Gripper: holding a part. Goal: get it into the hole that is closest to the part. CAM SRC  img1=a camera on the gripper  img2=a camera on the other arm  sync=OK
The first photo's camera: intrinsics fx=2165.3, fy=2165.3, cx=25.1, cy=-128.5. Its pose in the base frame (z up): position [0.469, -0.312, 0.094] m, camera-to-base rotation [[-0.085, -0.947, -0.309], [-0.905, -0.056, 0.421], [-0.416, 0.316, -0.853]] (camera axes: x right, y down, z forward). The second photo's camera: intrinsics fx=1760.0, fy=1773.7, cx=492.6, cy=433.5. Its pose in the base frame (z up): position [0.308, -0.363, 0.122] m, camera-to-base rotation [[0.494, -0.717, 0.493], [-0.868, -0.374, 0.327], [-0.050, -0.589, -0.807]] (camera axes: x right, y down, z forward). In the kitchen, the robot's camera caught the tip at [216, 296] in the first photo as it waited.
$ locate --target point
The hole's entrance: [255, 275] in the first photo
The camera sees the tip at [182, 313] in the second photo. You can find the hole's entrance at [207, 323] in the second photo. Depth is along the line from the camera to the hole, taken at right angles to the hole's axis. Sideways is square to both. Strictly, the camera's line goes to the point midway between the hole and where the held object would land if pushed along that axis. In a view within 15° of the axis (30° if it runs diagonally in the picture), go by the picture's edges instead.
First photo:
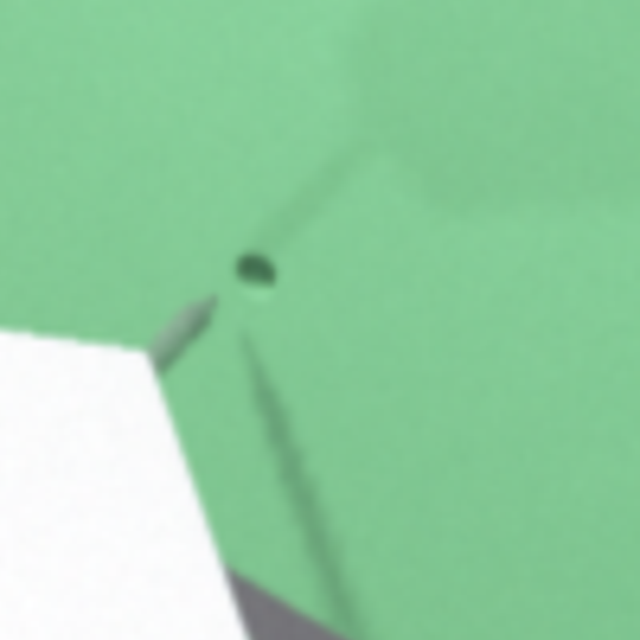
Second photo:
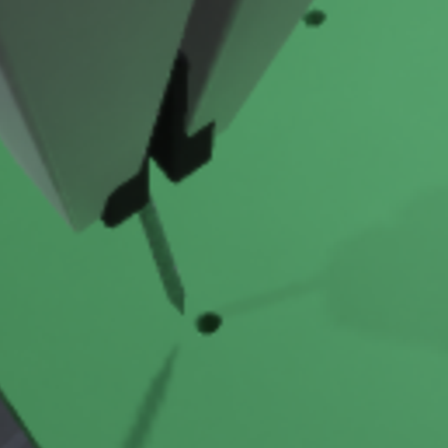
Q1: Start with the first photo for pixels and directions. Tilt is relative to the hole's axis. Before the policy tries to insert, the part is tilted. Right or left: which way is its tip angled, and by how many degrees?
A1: Right, 5.0 degrees

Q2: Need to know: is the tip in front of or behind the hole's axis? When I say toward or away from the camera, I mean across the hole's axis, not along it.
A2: behind

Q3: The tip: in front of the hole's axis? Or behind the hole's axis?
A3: behind
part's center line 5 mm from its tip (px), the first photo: [184, 330]
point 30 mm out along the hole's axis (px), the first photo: [77, 535]
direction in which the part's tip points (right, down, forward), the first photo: [0.49, -0.28, 0.82]
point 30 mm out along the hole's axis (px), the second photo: [151, 125]
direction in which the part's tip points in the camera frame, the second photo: [0.11, 0.64, 0.76]
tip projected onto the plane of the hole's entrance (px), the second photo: [185, 322]
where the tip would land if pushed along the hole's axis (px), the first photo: [224, 285]

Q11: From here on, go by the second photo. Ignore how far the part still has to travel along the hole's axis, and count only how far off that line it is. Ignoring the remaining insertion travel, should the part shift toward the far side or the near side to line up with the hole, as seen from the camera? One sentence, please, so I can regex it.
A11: It should shift toward the near side.

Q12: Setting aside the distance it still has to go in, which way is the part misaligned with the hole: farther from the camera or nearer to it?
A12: Farther

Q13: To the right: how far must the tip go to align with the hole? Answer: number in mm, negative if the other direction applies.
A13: 2.3

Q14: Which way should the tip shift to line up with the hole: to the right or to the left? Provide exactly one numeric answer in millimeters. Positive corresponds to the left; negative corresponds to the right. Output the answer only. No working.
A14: -2.3
